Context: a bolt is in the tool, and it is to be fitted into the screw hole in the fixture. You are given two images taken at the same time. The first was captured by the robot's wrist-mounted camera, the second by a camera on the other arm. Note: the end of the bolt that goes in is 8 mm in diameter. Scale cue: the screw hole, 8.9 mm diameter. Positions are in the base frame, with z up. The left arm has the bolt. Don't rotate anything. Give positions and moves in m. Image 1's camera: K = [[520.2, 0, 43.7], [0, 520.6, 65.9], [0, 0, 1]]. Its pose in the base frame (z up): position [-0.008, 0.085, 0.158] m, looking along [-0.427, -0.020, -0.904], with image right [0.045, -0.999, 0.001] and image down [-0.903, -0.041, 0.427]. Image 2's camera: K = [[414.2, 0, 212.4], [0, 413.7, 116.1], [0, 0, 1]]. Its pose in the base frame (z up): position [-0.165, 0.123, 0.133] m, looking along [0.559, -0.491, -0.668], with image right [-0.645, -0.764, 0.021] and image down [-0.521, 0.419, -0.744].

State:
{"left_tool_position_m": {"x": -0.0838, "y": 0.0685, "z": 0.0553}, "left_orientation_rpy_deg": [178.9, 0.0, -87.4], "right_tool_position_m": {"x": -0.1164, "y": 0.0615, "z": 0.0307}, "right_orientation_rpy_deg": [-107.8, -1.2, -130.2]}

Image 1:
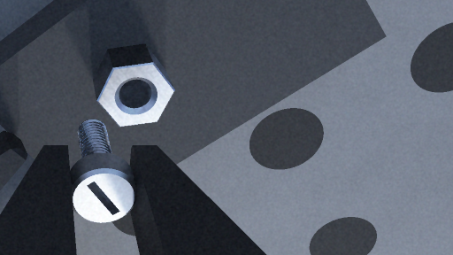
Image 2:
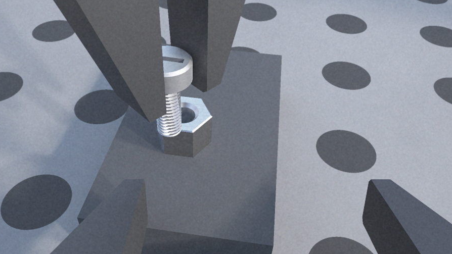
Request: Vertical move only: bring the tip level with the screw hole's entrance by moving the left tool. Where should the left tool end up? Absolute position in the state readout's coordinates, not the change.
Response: {"x": -0.0838, "y": 0.0685, "z": 0.0504}
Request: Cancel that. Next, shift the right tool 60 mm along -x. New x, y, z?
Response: {"x": -0.1764, "y": 0.0615, "z": 0.0307}
